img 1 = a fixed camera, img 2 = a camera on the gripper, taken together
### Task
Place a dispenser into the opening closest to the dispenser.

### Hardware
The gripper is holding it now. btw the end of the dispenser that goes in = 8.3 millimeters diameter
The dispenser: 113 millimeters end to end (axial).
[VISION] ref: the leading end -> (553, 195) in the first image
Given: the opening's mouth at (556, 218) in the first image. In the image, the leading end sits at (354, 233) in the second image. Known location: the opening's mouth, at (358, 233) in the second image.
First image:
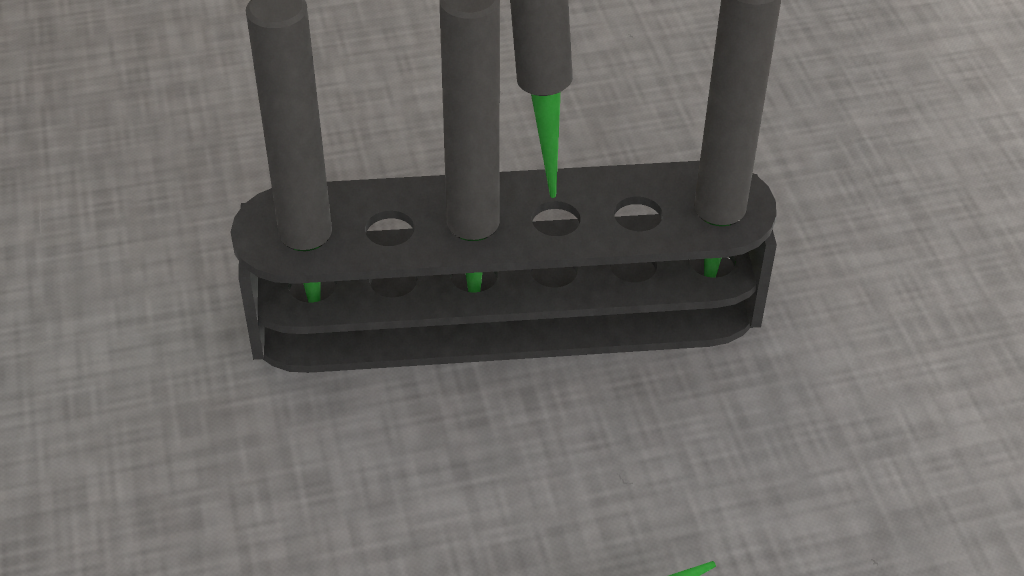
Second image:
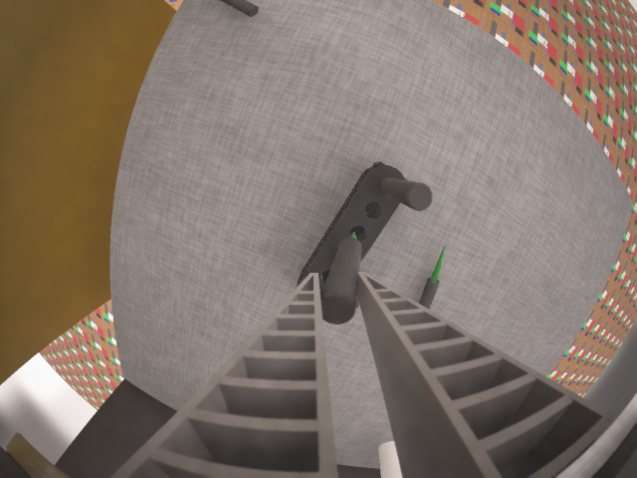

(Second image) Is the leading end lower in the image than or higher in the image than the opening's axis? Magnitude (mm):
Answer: higher, 2 mm

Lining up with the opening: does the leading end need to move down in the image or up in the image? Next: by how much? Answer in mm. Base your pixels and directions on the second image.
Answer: down, 2 mm

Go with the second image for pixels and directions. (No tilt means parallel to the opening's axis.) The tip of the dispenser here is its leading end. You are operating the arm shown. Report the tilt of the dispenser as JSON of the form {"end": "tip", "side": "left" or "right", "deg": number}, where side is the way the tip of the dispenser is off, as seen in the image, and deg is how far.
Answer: {"end": "tip", "side": "right", "deg": 7}

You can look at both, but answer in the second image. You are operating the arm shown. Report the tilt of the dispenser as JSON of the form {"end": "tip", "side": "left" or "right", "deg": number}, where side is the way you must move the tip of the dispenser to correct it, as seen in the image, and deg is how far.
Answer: {"end": "tip", "side": "left", "deg": 7}

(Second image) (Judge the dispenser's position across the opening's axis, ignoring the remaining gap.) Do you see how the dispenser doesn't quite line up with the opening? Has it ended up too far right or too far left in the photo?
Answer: It's ended up too far left.

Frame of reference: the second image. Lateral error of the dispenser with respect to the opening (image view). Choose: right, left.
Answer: Left
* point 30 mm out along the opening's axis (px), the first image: (559, 136)
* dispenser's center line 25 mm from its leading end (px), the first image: (547, 121)
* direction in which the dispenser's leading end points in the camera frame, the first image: [0.07, 0.74, 0.67]
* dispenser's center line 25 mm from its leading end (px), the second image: (352, 241)
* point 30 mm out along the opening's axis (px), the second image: (362, 244)
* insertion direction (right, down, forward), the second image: [0.07, -0.27, 0.96]
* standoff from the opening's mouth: 5 mm
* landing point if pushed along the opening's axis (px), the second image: (353, 231)
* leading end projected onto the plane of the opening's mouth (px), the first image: (552, 207)
